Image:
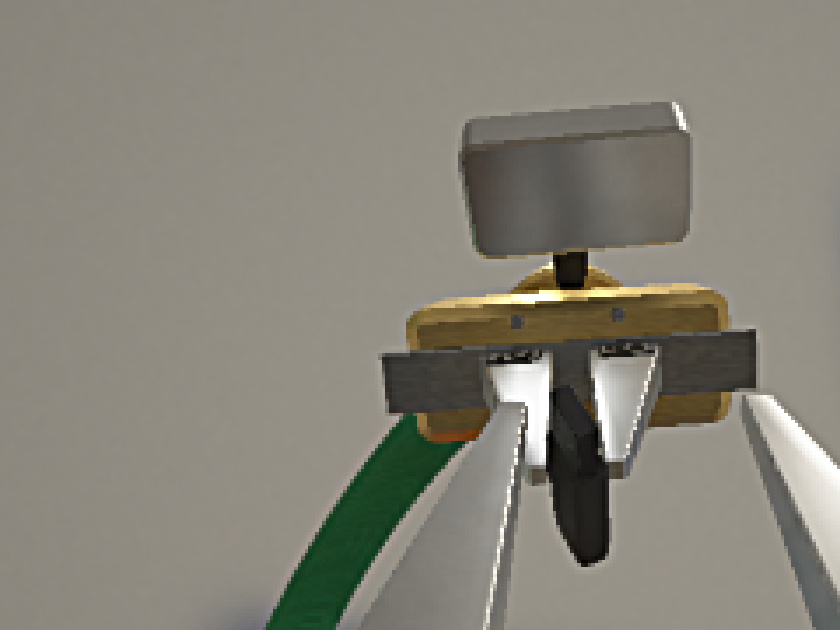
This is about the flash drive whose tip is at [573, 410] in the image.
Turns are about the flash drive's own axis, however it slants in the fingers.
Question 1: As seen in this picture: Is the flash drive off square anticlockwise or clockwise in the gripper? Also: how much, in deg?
Anticlockwise, 23°
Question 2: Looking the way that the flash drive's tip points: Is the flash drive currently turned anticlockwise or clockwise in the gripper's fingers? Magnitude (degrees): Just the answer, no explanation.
Clockwise, 23°
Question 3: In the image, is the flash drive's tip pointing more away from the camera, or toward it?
Toward
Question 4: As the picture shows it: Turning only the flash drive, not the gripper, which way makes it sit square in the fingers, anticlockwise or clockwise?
Clockwise
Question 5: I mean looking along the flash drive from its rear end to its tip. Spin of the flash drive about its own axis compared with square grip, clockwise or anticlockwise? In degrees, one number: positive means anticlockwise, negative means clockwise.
-23
